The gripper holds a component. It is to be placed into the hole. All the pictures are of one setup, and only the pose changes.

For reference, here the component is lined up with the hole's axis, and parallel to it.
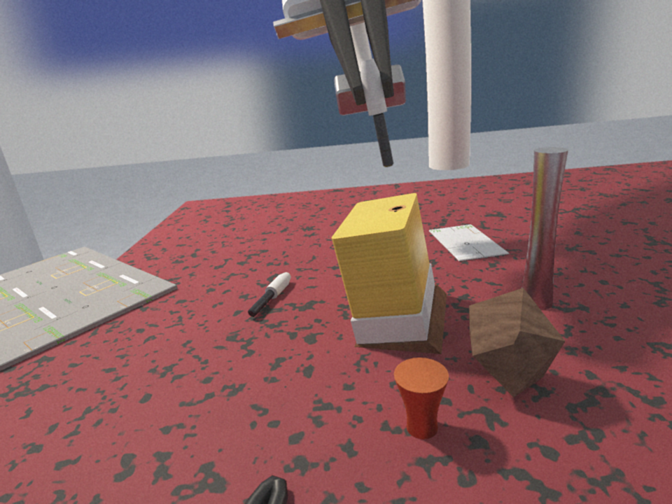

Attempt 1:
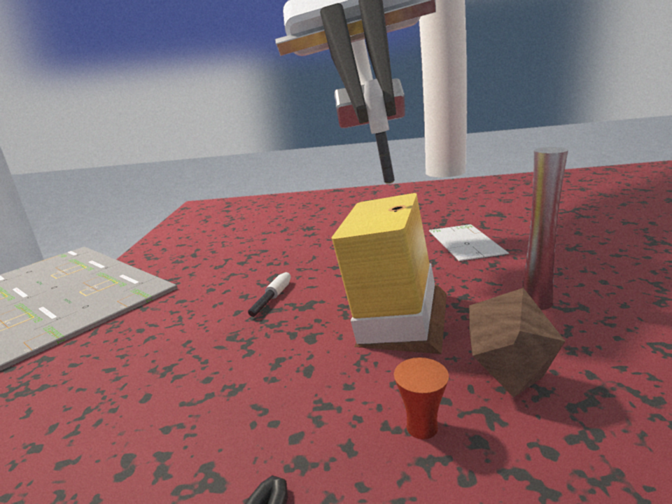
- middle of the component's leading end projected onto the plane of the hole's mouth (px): [394, 207]

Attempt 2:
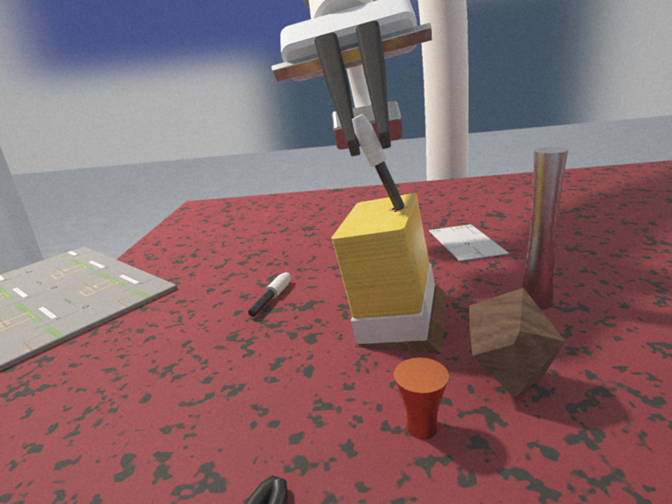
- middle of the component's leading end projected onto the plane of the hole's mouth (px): [400, 209]

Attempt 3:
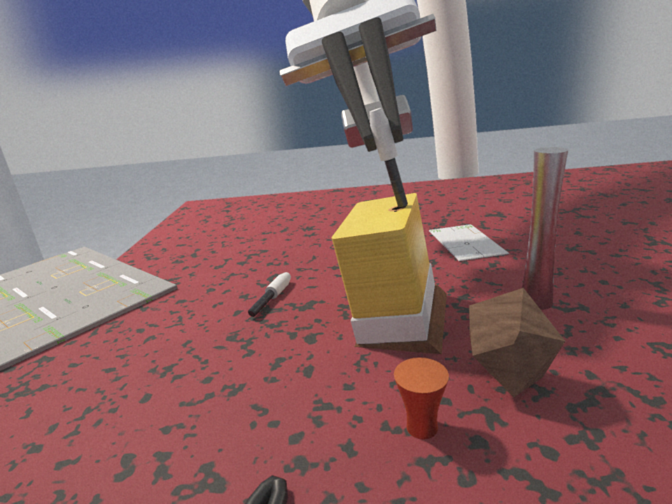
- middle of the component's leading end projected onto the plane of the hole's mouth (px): [403, 207]

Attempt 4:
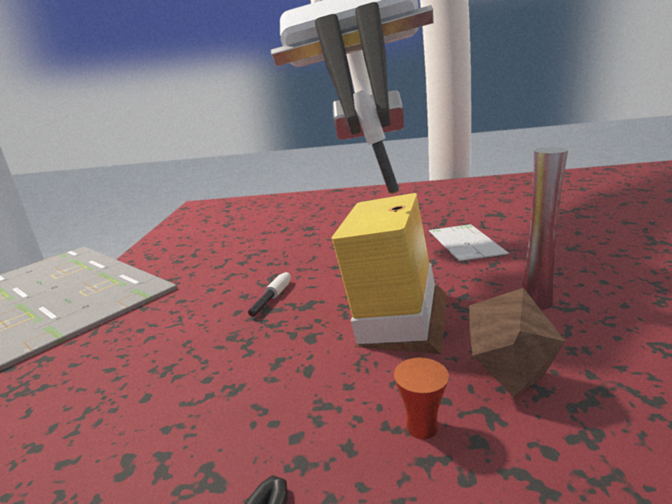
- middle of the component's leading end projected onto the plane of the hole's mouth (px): [398, 212]

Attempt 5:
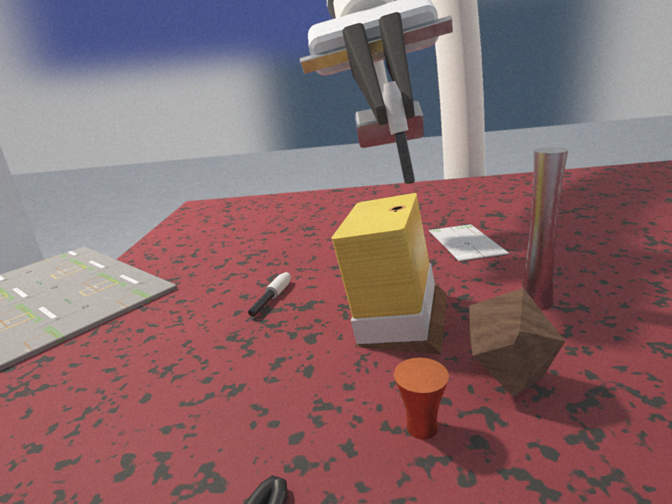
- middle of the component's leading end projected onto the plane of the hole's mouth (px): [413, 203]
